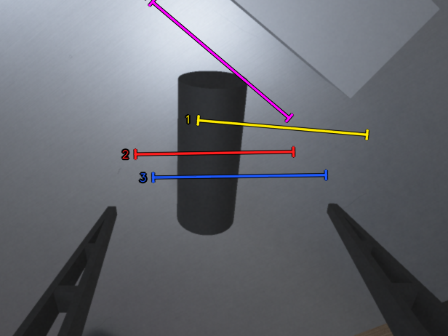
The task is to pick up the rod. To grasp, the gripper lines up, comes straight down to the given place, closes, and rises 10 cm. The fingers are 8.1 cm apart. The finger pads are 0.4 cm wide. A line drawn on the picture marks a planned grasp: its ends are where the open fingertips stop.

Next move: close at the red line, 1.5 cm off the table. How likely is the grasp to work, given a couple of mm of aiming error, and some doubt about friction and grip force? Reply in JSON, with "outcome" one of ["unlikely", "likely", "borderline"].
{"outcome": "likely"}
